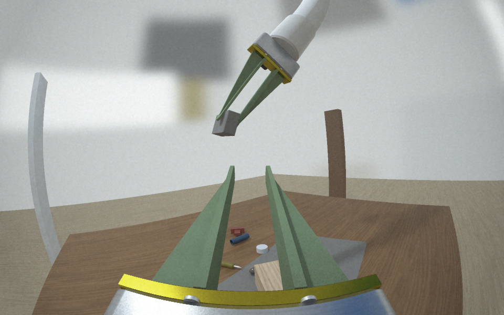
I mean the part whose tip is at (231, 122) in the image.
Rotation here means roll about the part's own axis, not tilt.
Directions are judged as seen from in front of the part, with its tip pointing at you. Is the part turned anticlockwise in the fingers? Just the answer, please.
Yes

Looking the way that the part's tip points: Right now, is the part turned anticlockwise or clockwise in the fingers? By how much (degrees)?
20 deg clockwise

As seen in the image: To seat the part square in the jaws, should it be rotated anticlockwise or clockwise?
Clockwise

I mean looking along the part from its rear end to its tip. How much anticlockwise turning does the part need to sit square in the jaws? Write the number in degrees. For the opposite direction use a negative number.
+20
